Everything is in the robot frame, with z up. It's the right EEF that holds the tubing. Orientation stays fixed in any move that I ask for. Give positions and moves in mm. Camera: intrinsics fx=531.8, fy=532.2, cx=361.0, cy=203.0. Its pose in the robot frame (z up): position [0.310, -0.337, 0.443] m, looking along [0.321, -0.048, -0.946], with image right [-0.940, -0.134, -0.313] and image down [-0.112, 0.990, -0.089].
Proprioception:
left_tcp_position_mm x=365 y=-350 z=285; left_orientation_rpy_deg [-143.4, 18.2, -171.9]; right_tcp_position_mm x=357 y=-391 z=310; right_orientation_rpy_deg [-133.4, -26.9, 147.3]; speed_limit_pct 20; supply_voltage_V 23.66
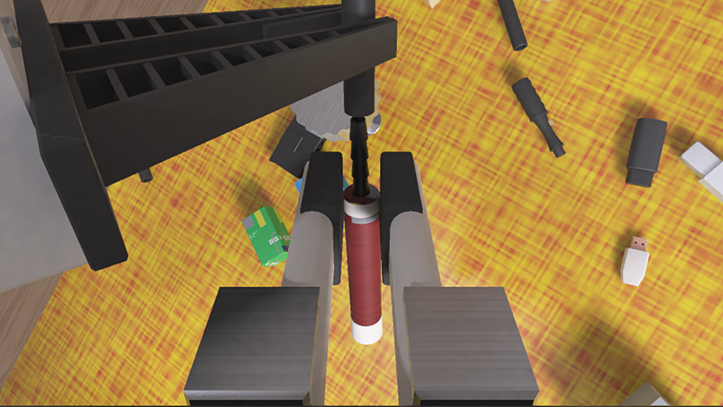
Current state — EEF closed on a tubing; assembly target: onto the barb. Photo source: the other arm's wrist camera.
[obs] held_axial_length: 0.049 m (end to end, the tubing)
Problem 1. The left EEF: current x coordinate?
365 mm
